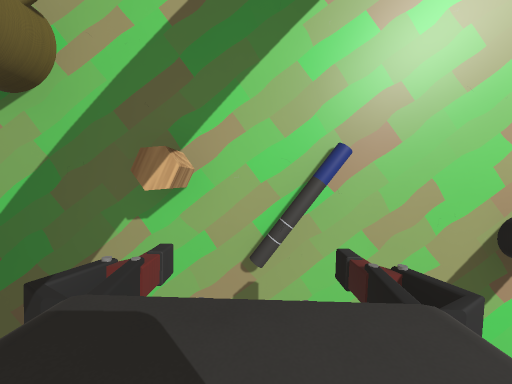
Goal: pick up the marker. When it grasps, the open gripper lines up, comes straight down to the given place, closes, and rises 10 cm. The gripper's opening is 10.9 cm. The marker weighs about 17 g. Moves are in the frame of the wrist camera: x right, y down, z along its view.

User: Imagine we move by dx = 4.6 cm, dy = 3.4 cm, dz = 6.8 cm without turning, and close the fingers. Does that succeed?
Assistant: No

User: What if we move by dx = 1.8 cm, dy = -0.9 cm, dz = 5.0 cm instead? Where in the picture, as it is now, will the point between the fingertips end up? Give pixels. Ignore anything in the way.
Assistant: (275, 234)

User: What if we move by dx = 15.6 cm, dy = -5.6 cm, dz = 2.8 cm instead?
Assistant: (450, 180)

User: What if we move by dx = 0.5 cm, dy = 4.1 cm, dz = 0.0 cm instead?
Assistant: (261, 321)

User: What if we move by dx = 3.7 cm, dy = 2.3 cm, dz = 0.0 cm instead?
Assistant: (308, 295)

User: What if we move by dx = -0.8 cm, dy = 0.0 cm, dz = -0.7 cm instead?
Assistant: (242, 264)

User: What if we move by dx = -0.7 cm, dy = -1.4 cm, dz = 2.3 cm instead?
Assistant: (246, 234)

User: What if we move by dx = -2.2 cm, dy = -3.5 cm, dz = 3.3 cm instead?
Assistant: (228, 206)
